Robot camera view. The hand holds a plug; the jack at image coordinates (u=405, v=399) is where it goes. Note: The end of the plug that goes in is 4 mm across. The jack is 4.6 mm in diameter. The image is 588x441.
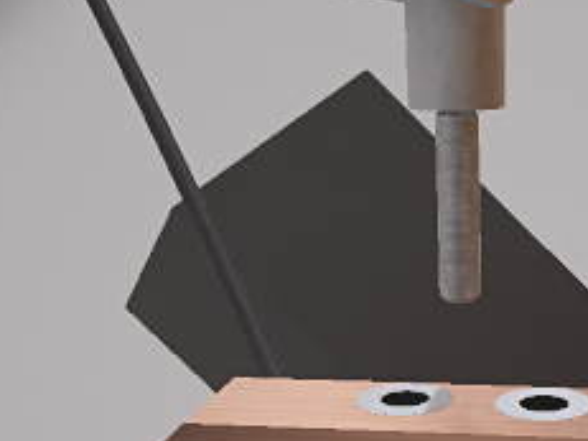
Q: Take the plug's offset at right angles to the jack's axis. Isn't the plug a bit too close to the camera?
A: No

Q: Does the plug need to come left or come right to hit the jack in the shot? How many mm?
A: Left, 5.6 mm

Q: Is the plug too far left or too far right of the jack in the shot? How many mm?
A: Right, 5.6 mm
